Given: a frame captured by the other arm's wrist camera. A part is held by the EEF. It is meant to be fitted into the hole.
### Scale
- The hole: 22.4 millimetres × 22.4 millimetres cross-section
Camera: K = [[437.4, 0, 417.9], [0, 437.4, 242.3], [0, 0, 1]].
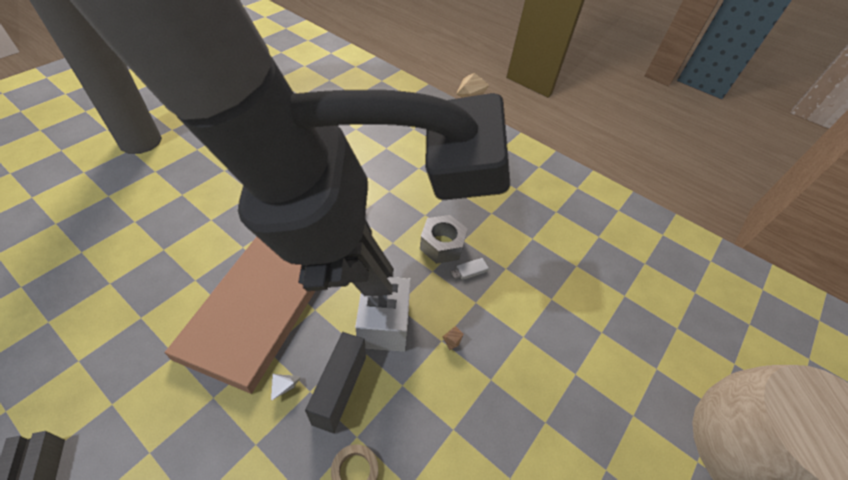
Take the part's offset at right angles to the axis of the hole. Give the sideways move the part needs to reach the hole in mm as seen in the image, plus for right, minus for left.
+2.7 mm
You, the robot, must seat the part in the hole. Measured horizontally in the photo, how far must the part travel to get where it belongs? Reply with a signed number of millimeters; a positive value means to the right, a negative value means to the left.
+2.7 mm
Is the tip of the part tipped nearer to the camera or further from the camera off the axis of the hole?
further
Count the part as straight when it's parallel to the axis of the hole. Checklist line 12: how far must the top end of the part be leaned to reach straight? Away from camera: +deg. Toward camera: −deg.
9°
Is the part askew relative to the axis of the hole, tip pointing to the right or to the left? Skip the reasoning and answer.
right
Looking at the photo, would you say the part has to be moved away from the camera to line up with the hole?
No
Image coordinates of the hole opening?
(382, 294)
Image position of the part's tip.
(379, 282)
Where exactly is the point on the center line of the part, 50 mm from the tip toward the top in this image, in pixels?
(356, 252)
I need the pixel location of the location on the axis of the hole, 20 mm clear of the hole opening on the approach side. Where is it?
(382, 280)
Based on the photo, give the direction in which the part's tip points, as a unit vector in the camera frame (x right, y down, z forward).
[0.23, 0.47, 0.85]
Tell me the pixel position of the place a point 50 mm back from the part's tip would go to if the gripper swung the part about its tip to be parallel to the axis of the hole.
(378, 241)
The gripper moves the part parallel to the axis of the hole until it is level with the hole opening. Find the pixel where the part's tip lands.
(379, 291)
